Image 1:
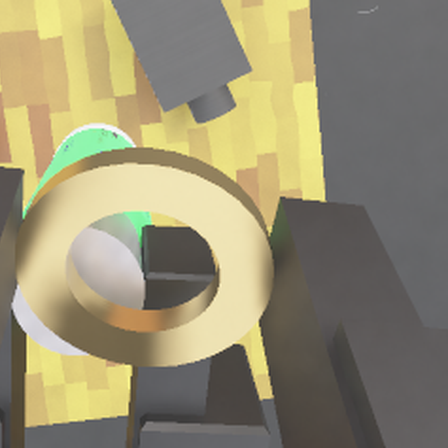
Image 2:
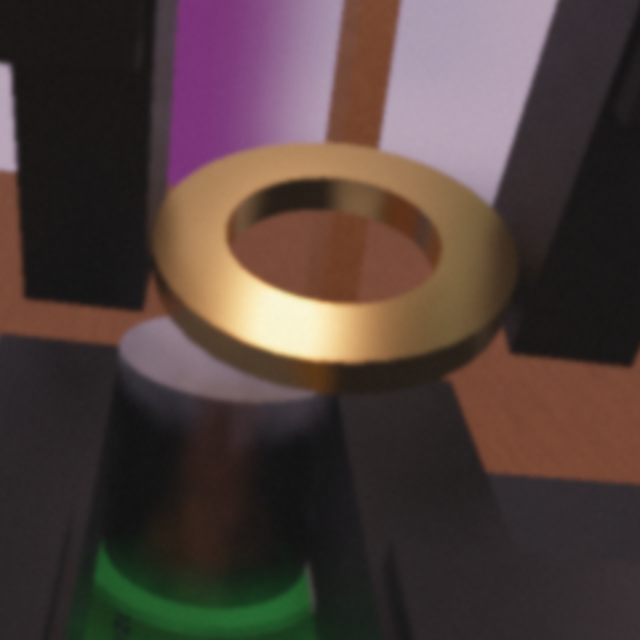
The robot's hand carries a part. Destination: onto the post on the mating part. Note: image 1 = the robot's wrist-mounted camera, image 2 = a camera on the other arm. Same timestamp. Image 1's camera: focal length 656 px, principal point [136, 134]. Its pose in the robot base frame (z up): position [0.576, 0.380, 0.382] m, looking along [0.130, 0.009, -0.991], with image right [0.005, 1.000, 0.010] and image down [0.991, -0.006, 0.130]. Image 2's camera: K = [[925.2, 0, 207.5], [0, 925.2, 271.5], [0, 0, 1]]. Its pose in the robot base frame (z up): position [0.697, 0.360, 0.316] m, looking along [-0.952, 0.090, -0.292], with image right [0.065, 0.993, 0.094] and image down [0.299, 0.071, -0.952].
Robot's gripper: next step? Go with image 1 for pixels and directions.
Tilt the part's back end 6° to the right and 21° toward the viewer, pivoting on its leading end. Shift the part 10.0 mm to the left and 8.7 mm away from the viewer. Then slide it straight on.
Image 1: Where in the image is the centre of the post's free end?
[77, 292]
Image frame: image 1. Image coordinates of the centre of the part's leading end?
[144, 254]
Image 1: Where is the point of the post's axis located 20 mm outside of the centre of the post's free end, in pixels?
[68, 350]
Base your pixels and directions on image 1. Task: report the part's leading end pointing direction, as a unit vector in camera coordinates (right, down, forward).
[0.09, -0.48, 0.87]
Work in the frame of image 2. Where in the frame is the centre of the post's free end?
[229, 353]
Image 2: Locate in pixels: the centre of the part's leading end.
[328, 269]
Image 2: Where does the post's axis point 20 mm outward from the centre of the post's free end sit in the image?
[256, 150]
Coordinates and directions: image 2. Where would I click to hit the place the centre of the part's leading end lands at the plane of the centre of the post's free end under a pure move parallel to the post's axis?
[318, 331]
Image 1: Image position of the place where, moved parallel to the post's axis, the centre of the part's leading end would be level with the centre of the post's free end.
[142, 240]
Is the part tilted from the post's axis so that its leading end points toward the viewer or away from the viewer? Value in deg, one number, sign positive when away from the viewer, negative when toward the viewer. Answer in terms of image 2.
22
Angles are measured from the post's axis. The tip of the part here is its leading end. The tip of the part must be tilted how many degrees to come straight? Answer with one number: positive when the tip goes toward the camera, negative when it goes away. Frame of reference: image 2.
+22°
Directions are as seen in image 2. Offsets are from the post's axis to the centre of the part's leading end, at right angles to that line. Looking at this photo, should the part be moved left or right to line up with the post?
It should be moved left.
